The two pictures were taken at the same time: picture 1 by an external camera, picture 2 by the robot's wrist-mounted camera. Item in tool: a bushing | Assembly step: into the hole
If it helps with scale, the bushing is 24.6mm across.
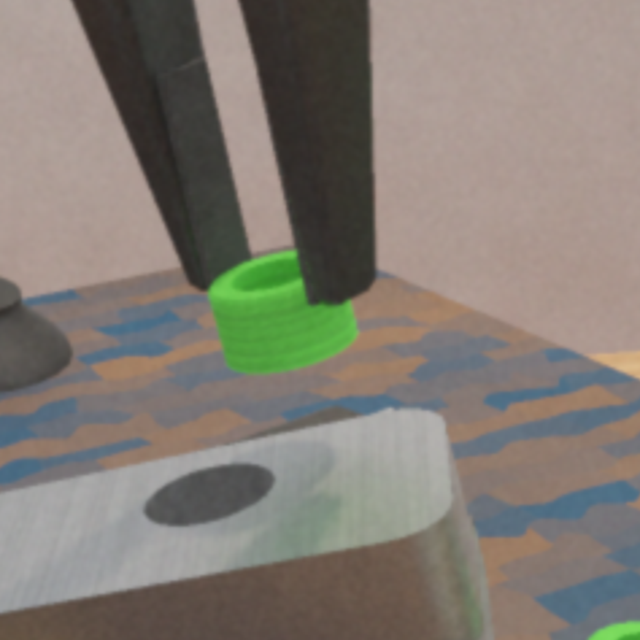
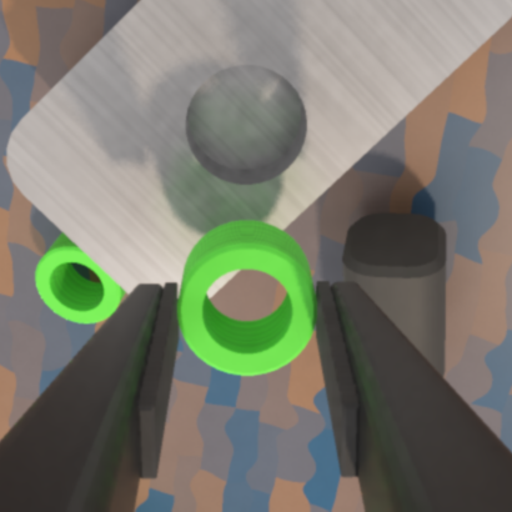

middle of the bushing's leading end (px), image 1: [290, 345]
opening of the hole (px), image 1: [208, 494]
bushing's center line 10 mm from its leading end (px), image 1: [278, 297]
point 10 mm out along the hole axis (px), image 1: [194, 446]
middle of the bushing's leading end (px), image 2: [246, 282]
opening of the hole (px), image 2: [246, 125]
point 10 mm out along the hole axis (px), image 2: [247, 134]
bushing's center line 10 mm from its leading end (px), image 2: [247, 301]
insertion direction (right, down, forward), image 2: [-0.02, -0.20, 0.98]
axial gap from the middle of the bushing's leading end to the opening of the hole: 18.1 mm
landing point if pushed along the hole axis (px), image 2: [244, 252]
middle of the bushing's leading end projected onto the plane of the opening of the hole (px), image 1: [314, 431]
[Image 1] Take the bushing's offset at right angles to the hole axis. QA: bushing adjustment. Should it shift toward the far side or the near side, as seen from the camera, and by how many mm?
Near side, 15.9 mm
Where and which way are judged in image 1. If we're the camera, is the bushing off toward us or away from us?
away from us
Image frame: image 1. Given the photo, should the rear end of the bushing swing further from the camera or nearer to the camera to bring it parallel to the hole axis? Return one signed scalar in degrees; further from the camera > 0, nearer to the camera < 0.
1
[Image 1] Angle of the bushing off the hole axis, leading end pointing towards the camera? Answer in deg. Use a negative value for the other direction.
-1
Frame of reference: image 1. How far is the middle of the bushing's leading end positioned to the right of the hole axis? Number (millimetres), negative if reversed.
22.0
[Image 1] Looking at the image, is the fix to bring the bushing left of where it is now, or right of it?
The fix is to bring it left.
